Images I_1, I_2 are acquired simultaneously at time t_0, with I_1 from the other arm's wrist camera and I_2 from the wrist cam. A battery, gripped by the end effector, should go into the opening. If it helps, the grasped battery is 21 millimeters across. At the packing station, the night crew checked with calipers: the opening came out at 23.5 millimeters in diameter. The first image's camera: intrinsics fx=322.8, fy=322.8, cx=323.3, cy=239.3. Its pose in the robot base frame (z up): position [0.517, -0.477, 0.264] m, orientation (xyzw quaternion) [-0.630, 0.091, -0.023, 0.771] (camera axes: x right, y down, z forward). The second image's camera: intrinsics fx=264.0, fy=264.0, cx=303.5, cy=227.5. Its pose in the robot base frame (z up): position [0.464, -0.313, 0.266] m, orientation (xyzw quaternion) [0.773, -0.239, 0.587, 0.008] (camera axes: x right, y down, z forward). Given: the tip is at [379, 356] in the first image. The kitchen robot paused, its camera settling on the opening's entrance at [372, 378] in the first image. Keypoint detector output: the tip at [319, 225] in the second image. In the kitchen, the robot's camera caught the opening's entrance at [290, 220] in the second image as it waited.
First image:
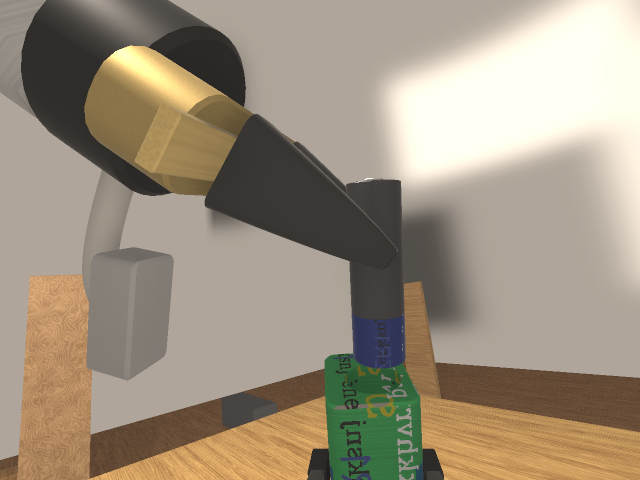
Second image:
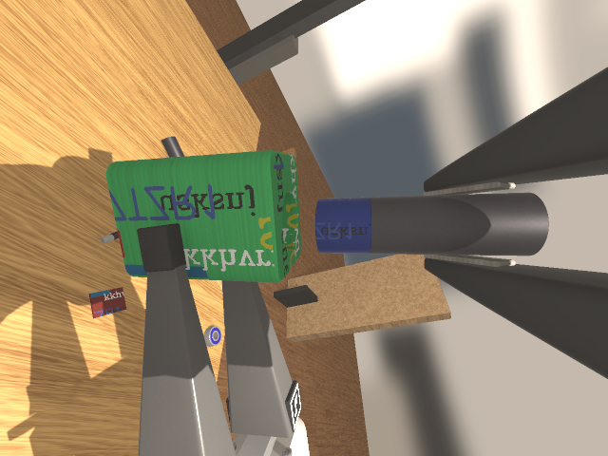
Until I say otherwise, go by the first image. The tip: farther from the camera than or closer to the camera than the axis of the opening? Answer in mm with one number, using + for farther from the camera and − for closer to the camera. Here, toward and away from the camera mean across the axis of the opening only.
-2.2
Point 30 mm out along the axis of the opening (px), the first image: [368, 307]
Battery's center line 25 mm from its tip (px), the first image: [377, 296]
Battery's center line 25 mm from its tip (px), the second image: [386, 225]
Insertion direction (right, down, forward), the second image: [-0.98, 0.01, 0.21]
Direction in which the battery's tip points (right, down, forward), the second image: [-0.98, 0.01, 0.20]
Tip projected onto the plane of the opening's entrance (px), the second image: [293, 226]
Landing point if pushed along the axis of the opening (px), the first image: [380, 380]
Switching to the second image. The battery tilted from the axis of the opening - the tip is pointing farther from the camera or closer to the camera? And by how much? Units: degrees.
1 degree closer
